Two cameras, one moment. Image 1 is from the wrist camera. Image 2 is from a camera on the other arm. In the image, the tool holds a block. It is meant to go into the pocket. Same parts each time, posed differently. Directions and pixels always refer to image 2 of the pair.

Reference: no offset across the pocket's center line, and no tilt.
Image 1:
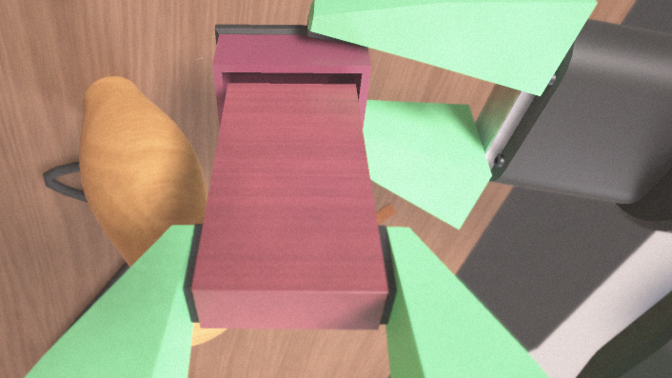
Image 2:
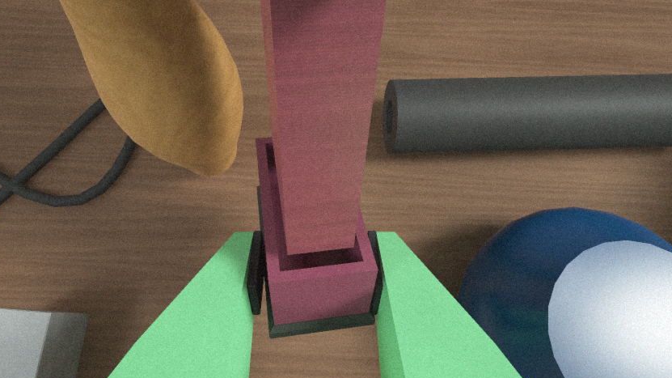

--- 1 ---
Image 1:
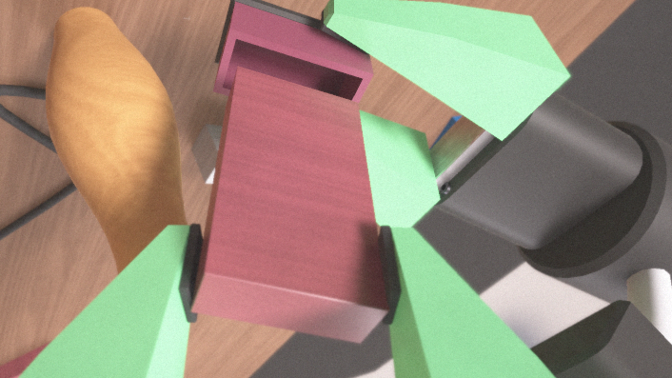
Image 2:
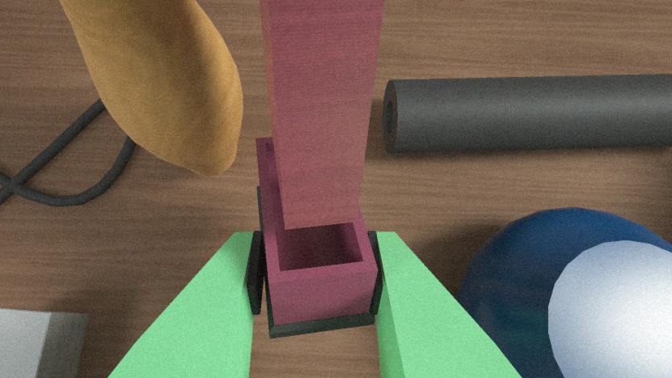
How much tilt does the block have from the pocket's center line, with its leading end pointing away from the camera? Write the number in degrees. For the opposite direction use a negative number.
0
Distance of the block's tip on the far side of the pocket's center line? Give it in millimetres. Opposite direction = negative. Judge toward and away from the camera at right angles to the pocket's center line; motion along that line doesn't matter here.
-0.1
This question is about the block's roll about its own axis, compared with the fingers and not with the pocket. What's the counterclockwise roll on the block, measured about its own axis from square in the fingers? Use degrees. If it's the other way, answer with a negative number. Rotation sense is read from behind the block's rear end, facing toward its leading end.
-19
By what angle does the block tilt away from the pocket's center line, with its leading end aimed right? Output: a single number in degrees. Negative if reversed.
0
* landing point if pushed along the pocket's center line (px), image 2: [307, 195]
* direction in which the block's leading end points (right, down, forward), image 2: [-0.01, 0.65, 0.76]

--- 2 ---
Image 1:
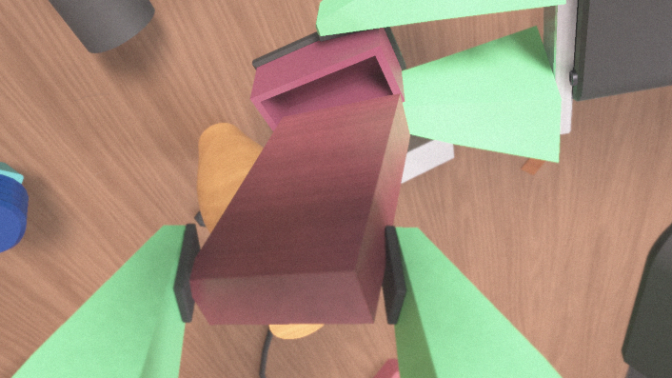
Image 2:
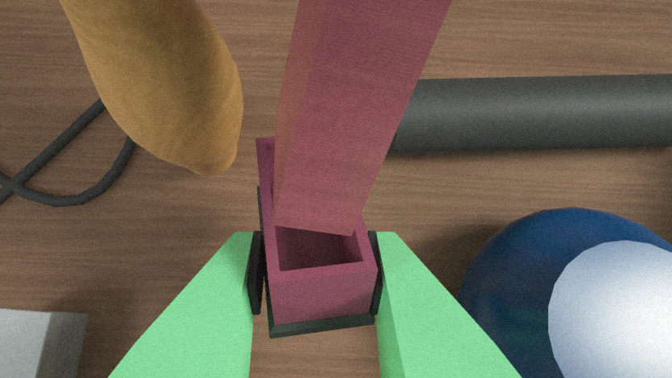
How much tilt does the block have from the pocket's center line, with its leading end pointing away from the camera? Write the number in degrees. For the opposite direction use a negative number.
-7
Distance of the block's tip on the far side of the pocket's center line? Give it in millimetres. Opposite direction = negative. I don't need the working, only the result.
-6.6
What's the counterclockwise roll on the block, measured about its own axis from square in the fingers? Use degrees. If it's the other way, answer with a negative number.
21
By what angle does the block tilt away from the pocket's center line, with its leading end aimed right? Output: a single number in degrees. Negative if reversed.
-13
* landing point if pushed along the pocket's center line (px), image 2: [308, 215]
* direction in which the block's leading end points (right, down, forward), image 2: [-0.24, 0.73, 0.65]

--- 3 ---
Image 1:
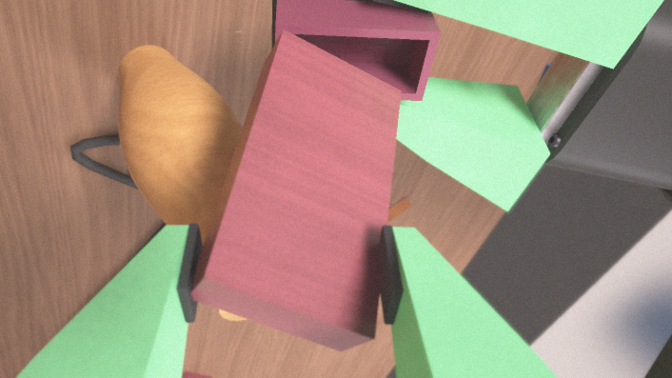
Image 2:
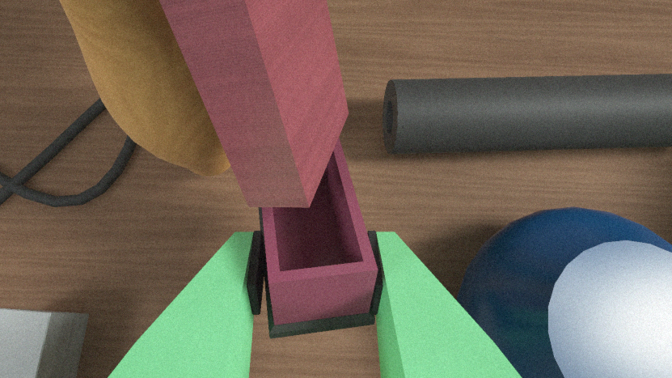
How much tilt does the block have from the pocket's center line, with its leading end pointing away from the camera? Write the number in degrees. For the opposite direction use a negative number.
-9
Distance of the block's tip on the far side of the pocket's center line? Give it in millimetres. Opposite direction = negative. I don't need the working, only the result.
6.6
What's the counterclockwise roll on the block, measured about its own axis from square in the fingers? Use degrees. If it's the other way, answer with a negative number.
-25
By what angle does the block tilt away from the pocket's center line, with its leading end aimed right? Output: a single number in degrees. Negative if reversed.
13
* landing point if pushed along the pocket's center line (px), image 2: [304, 176]
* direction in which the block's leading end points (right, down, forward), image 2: [0.23, 0.74, 0.63]

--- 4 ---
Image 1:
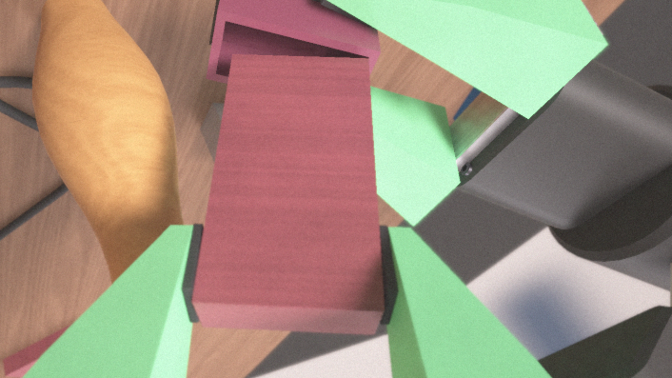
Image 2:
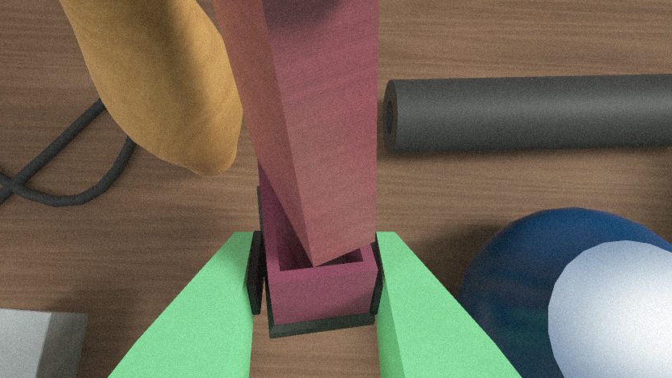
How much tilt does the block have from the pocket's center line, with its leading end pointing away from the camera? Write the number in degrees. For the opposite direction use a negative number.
1
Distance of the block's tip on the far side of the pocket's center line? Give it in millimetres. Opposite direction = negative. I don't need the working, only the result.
-2.8
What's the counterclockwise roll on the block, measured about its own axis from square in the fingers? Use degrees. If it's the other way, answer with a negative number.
0
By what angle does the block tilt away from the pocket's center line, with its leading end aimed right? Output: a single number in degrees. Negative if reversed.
6
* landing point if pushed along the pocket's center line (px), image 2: [309, 203]
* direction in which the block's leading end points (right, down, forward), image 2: [0.10, 0.63, 0.77]

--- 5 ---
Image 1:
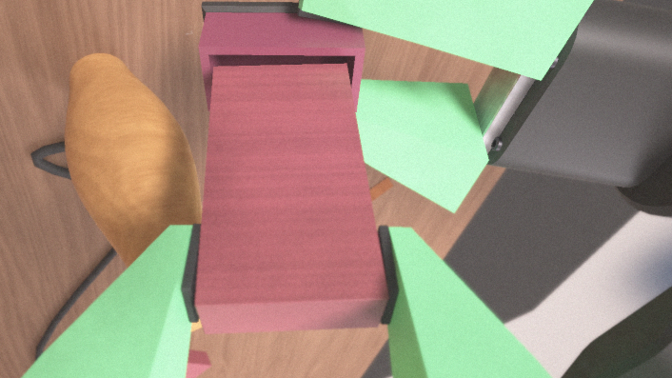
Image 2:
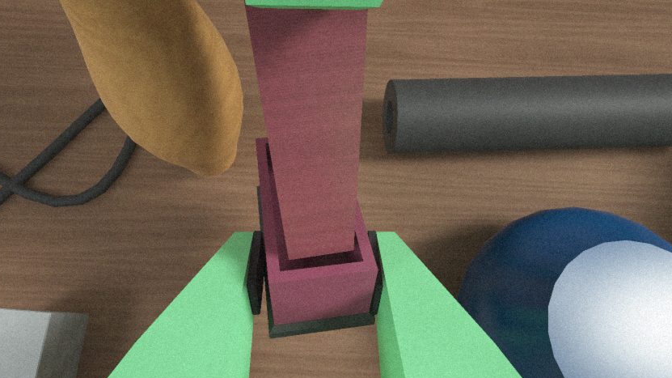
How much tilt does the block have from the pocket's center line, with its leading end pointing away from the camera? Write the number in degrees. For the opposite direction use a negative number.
3
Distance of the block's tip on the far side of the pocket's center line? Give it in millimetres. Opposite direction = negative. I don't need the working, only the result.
0.4
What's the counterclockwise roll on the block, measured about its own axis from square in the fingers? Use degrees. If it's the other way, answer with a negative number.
0
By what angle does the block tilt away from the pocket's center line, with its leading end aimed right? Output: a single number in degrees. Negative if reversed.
3
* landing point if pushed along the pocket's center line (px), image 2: [308, 193]
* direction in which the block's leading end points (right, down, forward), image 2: [0.04, 0.61, 0.79]
